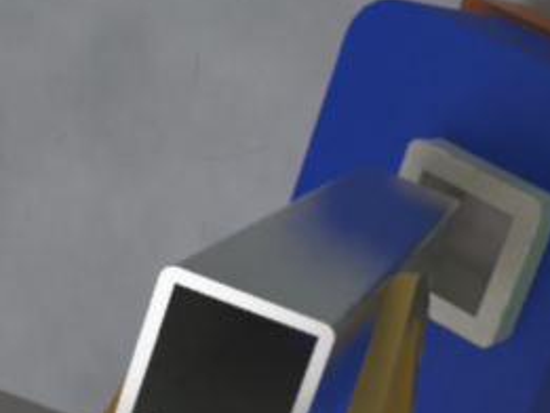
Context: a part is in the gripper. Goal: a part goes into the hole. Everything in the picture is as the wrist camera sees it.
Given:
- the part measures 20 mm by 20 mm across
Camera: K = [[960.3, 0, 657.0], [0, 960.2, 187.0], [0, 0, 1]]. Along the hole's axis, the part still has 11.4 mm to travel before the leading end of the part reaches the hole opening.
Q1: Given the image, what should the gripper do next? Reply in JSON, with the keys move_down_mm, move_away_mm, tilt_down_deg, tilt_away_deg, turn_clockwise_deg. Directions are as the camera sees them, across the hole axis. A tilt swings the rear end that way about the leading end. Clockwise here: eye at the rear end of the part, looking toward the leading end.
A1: {"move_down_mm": 4.4, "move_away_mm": -3.4, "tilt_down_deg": -10, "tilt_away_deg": 18, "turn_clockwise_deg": 0}

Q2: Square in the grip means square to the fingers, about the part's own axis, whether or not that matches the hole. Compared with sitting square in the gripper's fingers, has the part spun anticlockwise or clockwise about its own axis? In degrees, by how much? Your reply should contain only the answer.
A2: 21° clockwise
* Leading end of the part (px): (395, 230)
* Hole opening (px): (449, 243)
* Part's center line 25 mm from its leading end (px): (353, 266)
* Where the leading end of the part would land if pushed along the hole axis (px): (429, 224)
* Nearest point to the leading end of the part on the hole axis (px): (415, 250)
